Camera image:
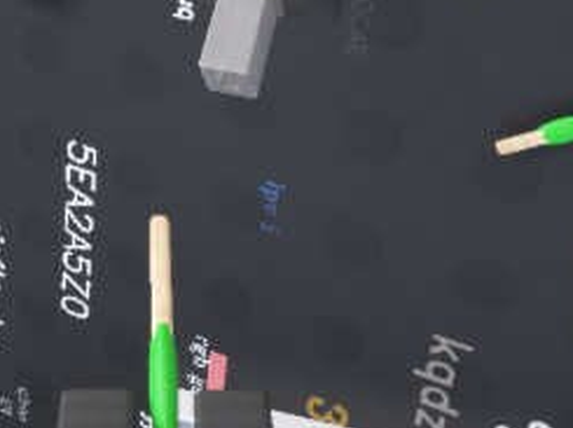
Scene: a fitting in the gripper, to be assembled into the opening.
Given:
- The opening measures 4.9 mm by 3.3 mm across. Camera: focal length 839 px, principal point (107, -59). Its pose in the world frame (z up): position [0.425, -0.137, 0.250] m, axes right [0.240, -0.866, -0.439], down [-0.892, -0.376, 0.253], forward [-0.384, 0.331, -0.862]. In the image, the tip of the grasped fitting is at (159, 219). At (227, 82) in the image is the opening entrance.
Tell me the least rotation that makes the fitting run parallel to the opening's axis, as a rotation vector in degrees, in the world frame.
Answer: [-13, -3, -12]
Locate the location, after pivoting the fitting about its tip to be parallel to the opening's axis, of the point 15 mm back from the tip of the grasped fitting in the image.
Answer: (128, 329)
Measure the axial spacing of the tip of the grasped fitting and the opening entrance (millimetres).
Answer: 25.0
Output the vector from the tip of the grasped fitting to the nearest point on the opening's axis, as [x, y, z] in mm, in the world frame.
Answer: [-3.8, -3.8, -4.2]
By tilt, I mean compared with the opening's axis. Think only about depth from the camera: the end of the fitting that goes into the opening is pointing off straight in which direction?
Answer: Away from the camera
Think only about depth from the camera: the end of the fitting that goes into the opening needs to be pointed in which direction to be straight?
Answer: Toward the camera
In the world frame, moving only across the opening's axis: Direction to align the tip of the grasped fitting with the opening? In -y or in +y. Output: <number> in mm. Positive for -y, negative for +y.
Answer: 3.8
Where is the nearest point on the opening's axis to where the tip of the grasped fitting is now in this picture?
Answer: (187, 237)
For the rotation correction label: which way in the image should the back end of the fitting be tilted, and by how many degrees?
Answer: Left, 17°
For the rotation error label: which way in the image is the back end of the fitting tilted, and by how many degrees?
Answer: Right, 17°
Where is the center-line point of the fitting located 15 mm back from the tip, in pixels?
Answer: (162, 334)
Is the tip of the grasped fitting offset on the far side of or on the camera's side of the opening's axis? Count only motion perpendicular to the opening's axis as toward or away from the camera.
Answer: camera's side
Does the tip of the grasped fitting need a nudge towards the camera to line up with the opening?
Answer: no
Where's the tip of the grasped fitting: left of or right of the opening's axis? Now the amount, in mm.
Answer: 4.4 mm left
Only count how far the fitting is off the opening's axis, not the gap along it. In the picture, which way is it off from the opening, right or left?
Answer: left
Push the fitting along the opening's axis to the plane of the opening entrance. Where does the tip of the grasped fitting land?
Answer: (204, 62)
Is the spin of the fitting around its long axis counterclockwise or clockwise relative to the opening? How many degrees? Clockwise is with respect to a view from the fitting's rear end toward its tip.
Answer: Hard to tell from this view: somewhere between 27° clockwise and 9° counterclockwise. I'd look again from closer, or from another side.
